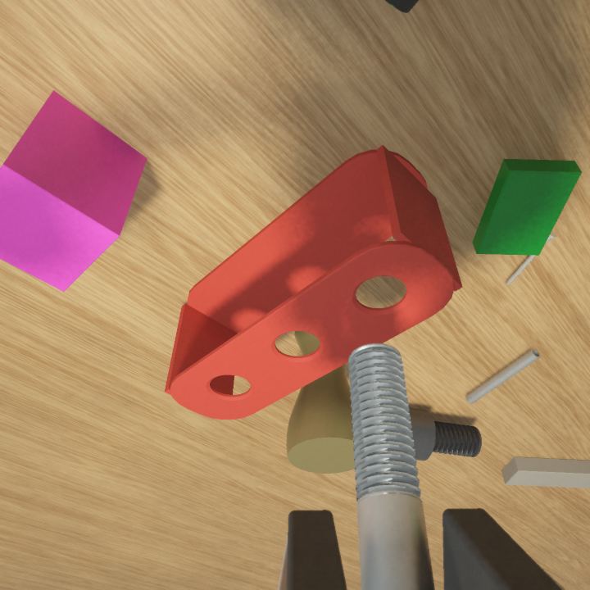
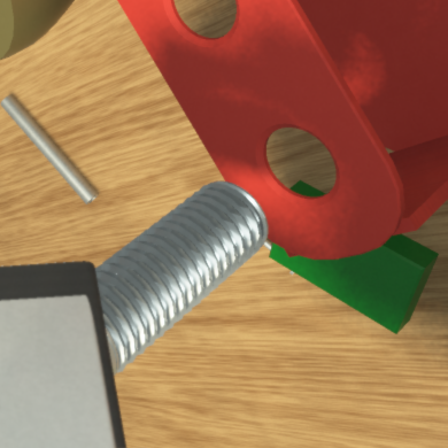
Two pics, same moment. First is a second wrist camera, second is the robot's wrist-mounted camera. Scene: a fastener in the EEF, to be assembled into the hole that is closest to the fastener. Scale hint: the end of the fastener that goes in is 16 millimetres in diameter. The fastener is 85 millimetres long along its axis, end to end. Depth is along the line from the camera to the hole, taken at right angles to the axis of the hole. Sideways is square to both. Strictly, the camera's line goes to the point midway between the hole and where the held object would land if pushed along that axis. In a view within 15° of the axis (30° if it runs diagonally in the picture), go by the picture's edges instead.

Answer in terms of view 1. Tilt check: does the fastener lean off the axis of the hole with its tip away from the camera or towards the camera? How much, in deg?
away, 1 degree
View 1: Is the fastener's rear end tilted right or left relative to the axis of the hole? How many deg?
left, 1 degree
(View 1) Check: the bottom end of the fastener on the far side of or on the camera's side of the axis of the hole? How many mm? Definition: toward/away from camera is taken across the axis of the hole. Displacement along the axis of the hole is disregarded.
camera's side, 4 mm
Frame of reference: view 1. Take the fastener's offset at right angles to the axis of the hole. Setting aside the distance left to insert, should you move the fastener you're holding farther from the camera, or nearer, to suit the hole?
Farther
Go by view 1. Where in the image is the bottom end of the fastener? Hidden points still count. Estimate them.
[374, 358]
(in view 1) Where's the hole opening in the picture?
[381, 296]
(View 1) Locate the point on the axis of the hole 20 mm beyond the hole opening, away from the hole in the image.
[388, 343]
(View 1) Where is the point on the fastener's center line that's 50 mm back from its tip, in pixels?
[392, 534]
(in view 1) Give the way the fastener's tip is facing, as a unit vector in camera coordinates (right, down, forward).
[0.03, -0.72, 0.69]
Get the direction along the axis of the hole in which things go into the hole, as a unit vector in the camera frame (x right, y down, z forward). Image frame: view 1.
[0.00, -0.74, 0.68]
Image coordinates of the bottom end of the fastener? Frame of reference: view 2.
[233, 215]
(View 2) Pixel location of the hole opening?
[296, 165]
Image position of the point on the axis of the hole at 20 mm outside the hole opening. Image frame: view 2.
[240, 210]
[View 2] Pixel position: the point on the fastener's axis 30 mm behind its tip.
[133, 297]
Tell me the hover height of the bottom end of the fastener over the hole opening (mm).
28 mm
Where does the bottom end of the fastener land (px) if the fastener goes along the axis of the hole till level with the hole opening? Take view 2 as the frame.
[313, 152]
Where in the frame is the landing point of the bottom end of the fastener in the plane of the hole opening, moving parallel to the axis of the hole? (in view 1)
[366, 290]
